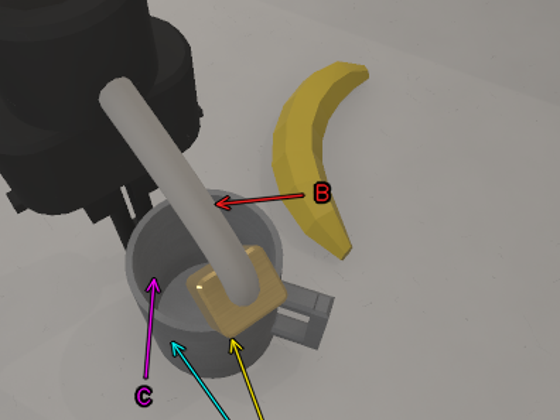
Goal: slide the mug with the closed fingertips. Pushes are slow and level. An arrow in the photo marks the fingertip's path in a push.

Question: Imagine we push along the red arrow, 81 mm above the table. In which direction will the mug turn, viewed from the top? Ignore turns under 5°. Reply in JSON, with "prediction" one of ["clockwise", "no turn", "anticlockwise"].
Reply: {"prediction": "anticlockwise"}

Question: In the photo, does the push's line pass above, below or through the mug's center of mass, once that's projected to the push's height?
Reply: Above it

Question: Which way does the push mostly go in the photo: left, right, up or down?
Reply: left

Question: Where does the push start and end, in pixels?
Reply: From [302, 195] to [217, 204]
